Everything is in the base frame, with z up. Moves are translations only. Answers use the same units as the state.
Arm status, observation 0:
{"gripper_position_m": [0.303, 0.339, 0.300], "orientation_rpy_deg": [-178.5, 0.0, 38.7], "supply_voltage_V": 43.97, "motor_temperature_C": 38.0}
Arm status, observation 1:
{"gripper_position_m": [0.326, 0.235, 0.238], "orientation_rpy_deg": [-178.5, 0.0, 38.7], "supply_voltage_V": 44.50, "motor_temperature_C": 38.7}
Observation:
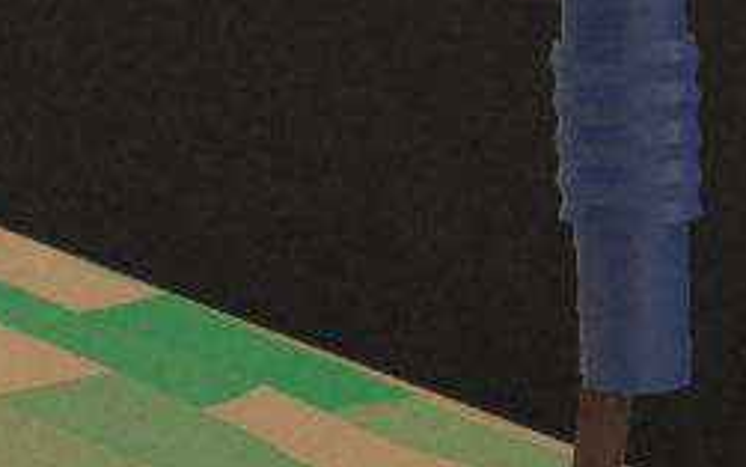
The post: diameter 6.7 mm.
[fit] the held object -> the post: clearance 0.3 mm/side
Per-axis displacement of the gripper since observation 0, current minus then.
[0.023, -0.104, -0.062]
